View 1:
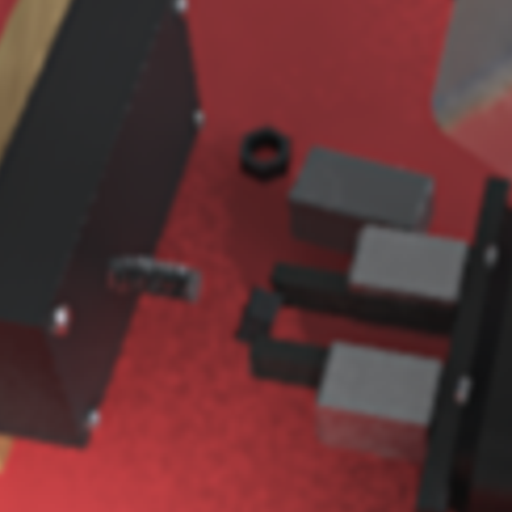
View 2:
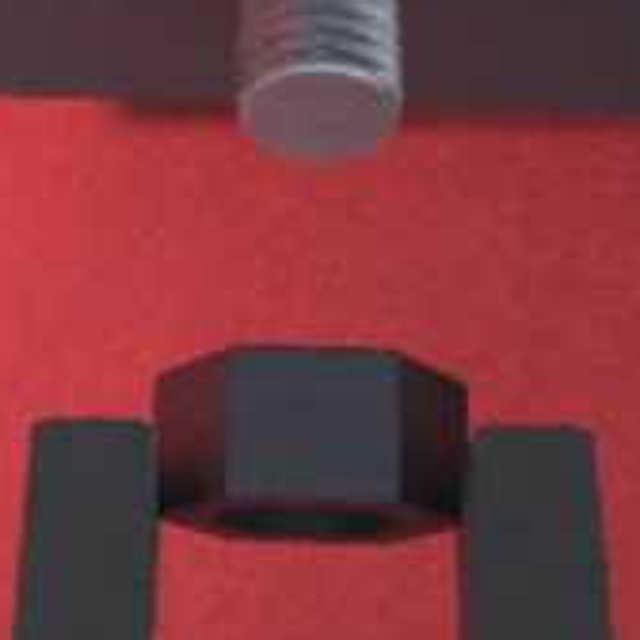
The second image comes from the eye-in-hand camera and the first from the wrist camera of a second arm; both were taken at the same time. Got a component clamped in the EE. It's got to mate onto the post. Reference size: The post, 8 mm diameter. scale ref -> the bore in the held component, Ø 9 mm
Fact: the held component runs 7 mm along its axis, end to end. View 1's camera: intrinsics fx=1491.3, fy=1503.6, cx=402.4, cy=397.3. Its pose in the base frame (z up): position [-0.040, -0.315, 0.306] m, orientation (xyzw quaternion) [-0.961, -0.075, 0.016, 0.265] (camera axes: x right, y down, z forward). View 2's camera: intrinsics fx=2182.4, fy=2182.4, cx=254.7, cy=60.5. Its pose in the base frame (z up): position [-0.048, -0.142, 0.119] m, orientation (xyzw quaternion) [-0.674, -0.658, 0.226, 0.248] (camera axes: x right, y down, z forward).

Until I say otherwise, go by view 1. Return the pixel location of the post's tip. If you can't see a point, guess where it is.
(197, 286)
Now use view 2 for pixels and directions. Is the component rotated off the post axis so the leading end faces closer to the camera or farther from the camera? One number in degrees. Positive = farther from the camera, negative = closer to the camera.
-18
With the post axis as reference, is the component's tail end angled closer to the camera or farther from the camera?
Farther
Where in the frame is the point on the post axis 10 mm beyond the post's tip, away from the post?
(320, 296)
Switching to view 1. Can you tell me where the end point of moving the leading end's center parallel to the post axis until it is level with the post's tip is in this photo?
(200, 305)
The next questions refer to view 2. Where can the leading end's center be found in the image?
(311, 376)
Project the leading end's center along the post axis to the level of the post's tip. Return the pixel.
(311, 204)
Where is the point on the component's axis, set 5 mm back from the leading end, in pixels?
(309, 483)
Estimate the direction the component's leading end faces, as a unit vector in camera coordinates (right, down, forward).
[0.03, -0.93, 0.36]
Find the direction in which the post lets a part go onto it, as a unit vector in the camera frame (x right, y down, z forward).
[0.02, -0.77, 0.63]
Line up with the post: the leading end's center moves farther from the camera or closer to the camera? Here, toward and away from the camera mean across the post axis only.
Closer
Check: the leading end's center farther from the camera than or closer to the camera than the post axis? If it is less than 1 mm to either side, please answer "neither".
Farther
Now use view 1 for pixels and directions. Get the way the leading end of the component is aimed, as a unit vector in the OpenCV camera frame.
[-0.93, -0.33, -0.18]
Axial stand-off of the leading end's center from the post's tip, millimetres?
9.9 mm
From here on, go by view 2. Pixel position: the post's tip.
(319, 118)
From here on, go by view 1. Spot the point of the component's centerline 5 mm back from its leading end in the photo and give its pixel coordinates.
(264, 320)
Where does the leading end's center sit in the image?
(243, 312)
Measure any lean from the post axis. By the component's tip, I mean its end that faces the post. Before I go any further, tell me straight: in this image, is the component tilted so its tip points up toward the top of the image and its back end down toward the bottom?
Yes
